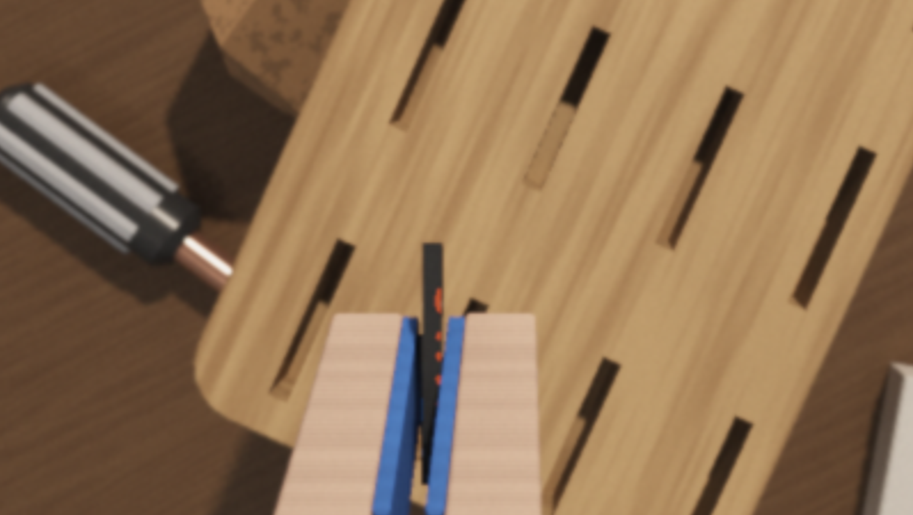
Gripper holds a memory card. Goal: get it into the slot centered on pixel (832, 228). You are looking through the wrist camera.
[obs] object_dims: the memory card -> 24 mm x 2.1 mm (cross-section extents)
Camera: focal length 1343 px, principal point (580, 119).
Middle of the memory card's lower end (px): (434, 345)
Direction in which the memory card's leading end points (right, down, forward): [-0.10, 0.11, 0.99]
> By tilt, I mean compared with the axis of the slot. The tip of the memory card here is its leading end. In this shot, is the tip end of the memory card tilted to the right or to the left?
It's tilted to the left.
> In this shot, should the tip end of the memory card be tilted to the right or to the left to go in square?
It should be tilted to the right.
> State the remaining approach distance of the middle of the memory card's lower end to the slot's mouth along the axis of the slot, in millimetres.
Can't tell exactly from nearly end-on: about 24 to 45 mm. A look from the side would help.
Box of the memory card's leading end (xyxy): [425, 248, 443, 445]
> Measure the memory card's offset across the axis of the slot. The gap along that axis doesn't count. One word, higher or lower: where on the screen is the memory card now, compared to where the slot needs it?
lower
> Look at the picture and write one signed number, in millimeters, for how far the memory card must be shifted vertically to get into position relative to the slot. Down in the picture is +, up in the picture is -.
-11 mm
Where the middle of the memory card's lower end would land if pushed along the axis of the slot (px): (455, 307)
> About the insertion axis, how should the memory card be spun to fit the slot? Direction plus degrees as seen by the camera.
CW 24°
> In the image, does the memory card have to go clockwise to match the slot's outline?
Yes.
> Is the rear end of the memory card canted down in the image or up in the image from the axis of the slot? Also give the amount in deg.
9 deg up
